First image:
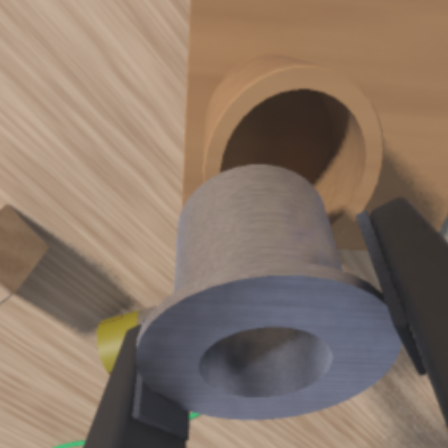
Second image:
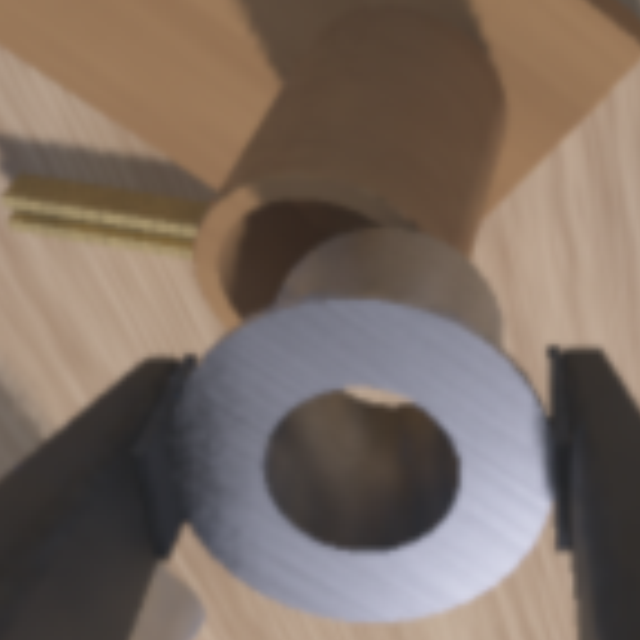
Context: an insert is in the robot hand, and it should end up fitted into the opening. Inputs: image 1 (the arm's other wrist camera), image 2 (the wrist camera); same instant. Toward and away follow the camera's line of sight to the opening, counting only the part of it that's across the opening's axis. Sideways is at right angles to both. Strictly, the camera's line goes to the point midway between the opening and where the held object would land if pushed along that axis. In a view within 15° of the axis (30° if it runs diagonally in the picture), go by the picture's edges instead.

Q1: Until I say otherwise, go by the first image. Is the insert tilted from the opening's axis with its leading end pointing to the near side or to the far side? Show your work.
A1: Leading end at (250, 234)
20 mm back along its center line: (259, 315)
If it were straight, that would be at (261, 286)
The difference has a component of 28.9 px to the far side
At about 5.42 px/mm, that's 28.9 / 5.42 = 5.3 mm
Its rear end leans asin(5.3 / 20) = 15° that way, so its leading end points to the near side
So: Near side
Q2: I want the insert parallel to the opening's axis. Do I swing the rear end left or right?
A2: Right
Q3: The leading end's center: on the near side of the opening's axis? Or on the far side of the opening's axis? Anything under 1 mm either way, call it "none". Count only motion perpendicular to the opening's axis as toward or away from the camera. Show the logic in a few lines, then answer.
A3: The first image: leading end at (250, 234), opening at (291, 174)
The second image: leading end at (389, 335), opening at (322, 288)
Let g be the gap along the axis, d the offset away from the first image's camera, and s the offset to the right in the first image
s ≈ -11.1 mm
In the first image it looks 4.5 mm out along the axis: 0.31 g + 0.93 d + 0.19 s = 4.5
In the second image it looks 2.0 mm out along the axis: 0.68 g - 0.7 d + 0.21 s = 2.0
Solving: g = 10.2 mm, d = 3.7 mm
So: Far side
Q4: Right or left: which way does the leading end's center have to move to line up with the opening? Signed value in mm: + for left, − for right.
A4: -11.1
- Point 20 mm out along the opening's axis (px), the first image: (312, 209)
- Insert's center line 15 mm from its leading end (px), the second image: (377, 397)
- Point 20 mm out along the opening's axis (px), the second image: (277, 394)
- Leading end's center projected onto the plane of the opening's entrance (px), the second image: (407, 283)
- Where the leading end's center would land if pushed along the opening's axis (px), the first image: (246, 215)
